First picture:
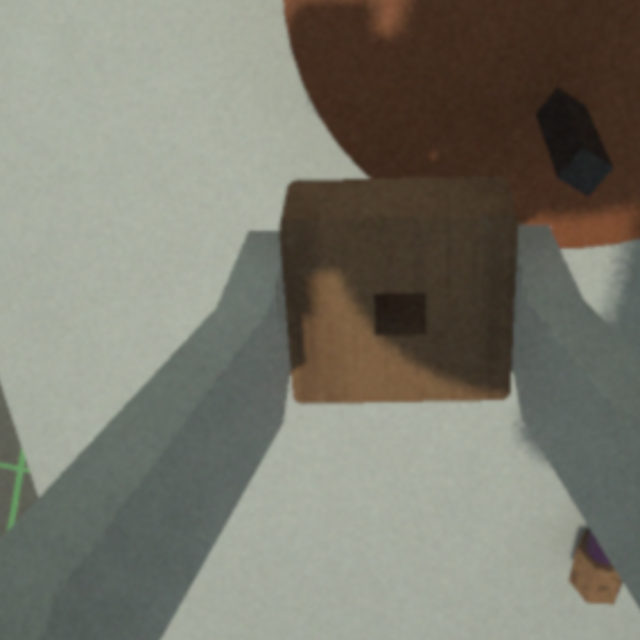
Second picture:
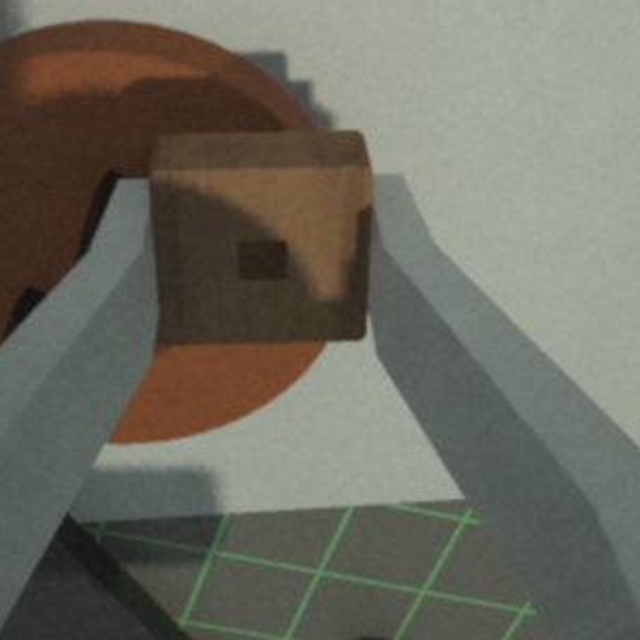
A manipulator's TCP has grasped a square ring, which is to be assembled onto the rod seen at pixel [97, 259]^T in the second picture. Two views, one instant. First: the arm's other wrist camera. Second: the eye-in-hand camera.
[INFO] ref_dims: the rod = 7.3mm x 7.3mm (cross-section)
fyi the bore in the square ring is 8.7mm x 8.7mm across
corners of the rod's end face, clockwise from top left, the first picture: [582, 147], [614, 167], [588, 197], [556, 177]
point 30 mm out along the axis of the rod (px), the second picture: [70, 367]
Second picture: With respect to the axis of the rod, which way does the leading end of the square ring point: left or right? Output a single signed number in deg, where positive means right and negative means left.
0.0
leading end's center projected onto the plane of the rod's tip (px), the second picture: [261, 195]
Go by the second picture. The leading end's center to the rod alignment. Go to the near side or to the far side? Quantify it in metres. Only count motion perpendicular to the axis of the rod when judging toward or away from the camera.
far side, 0.0200 m
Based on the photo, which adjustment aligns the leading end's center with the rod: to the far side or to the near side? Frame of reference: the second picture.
far side
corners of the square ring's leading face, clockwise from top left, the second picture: [154, 133], [364, 129], [358, 295], [167, 300]
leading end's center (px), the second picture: [261, 218]
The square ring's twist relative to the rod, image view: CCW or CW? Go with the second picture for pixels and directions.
CCW
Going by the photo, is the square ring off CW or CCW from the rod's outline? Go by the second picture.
It's off 35.0° CCW.
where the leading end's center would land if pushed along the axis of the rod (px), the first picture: [399, 245]
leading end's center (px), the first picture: [399, 269]
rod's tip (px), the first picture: [585, 172]
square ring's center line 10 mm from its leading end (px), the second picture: [262, 251]
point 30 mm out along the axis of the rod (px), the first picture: [624, 270]
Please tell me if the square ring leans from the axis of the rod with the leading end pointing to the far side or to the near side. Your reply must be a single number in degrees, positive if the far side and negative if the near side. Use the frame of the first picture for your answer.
0.0
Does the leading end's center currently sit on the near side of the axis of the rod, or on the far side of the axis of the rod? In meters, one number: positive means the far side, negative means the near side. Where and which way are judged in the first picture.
0.0082
